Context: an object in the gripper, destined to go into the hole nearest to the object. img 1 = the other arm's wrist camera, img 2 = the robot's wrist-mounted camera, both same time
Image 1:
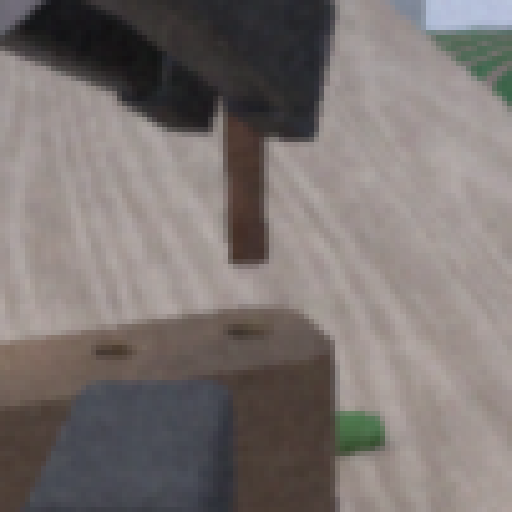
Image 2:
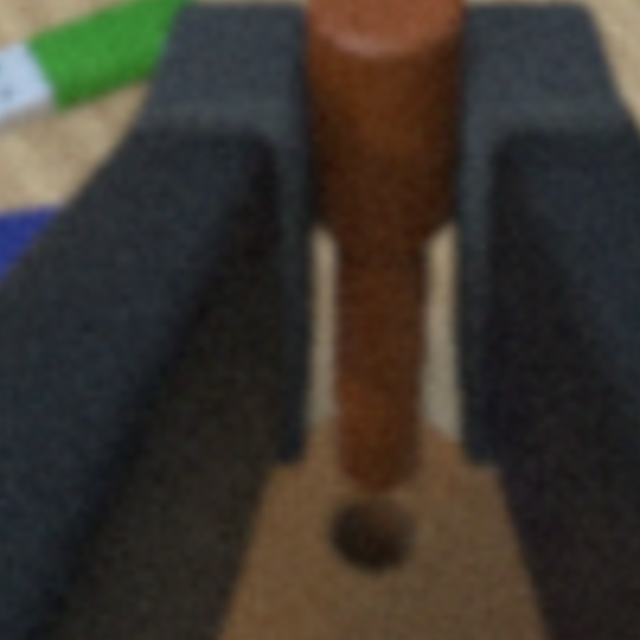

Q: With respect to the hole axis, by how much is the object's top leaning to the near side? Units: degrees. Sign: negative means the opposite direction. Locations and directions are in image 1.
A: 0.0
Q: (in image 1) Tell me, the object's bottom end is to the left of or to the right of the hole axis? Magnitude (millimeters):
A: 0.3 mm right
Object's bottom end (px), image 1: [248, 259]
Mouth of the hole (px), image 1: [248, 328]
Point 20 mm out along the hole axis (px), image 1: [244, 211]
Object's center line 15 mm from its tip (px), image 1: [245, 170]
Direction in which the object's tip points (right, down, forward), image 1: [0.01, 0.95, 0.32]
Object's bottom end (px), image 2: [378, 455]
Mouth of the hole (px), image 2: [375, 529]
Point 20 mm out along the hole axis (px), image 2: [376, 402]
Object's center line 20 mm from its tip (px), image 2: [381, 309]
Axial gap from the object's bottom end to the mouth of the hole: 11.9 mm
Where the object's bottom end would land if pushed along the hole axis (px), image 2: [377, 527]
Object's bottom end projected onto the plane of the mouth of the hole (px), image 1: [250, 328]
